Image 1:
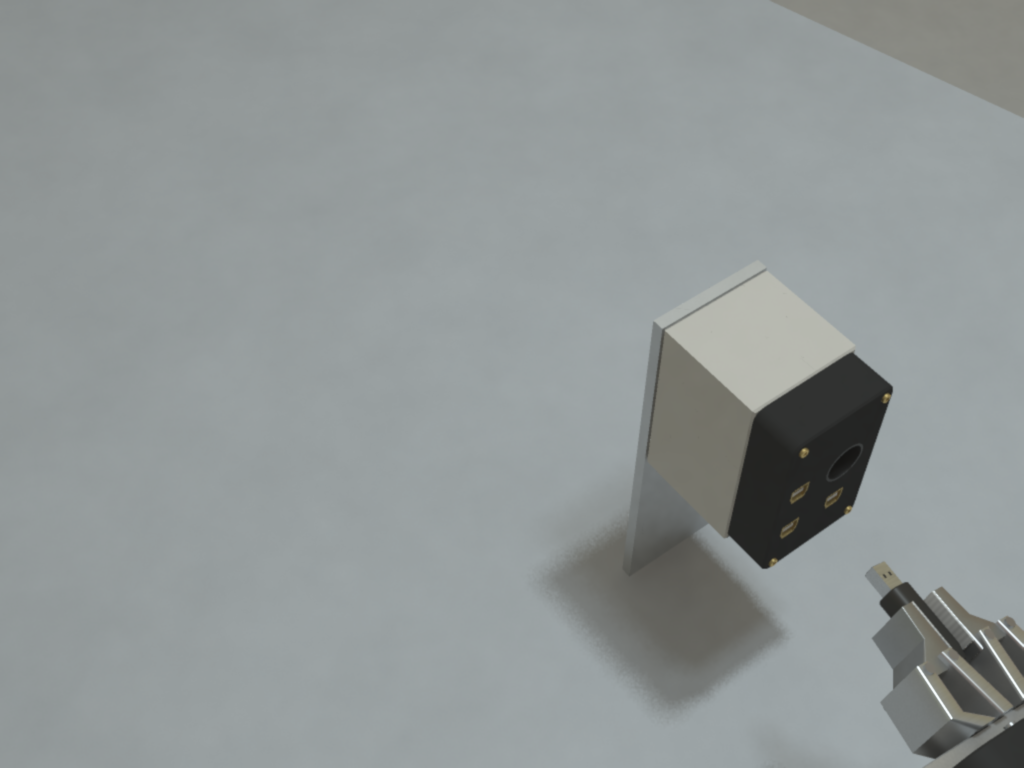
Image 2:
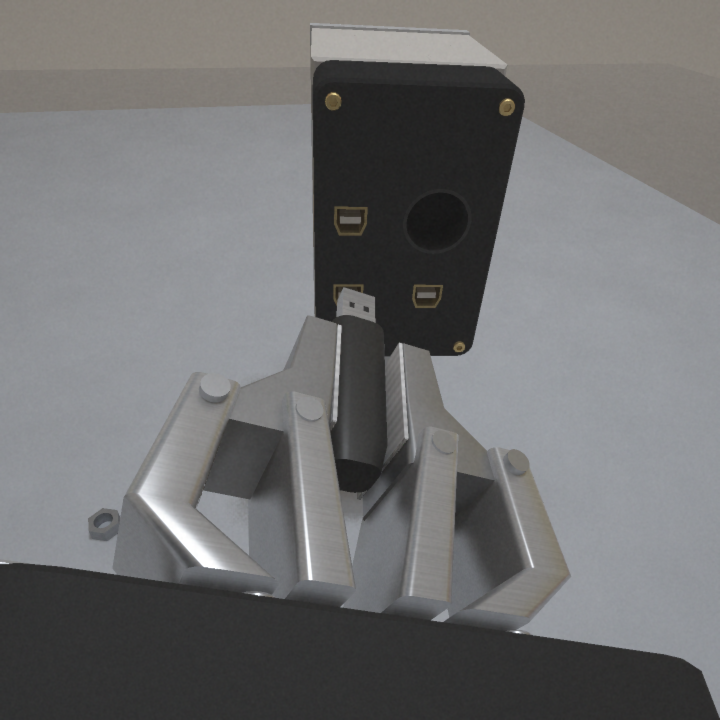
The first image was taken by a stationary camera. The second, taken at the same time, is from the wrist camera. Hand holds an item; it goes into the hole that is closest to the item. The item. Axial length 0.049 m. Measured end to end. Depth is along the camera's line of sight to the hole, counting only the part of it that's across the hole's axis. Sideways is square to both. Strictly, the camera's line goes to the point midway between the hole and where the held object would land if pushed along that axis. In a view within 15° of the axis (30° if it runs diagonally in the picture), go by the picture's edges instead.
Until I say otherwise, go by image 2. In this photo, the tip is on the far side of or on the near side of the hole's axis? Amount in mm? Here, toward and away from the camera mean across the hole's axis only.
Far side, 0.4 mm
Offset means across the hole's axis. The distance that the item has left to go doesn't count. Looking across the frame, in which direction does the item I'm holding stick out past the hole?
To the left.
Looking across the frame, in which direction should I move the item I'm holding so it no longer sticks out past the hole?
To the right.
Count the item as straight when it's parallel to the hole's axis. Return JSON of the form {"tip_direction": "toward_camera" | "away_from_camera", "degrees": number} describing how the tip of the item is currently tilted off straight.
{"tip_direction": "toward_camera", "degrees": 7}
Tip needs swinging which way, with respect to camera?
Away from the camera.
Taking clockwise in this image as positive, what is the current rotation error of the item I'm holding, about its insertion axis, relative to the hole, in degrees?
+19°
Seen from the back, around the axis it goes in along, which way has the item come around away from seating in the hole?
Clockwise
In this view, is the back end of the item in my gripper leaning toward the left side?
Yes
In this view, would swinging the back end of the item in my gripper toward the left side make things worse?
Yes
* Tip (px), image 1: (873, 568)
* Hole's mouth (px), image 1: (799, 493)
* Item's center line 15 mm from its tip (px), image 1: (897, 598)
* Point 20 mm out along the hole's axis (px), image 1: (833, 525)
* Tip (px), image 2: (353, 302)
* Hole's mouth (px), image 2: (350, 221)
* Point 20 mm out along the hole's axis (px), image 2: (354, 252)
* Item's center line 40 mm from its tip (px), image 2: (350, 437)
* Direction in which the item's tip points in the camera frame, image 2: [0.00, -0.72, 0.69]
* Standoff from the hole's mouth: 44.4 mm
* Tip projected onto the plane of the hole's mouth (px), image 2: (346, 223)
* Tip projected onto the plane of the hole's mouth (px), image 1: (796, 496)
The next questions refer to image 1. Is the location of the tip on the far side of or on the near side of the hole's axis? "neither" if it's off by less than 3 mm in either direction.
neither
